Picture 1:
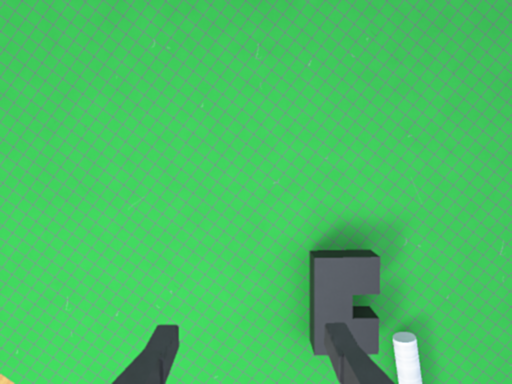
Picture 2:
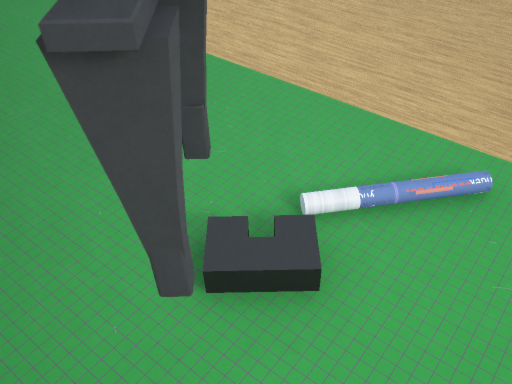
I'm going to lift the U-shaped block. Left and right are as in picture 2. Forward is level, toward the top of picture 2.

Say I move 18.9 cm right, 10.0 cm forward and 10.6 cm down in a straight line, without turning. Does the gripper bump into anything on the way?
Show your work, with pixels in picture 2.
Path of the gripper's tip: [189, 209] to [495, 212]
Height above the table: 11.5 cm to 0.9 cm
After 22.4 cm, a finger hits the marker at [459, 176].
Answer: Yes.
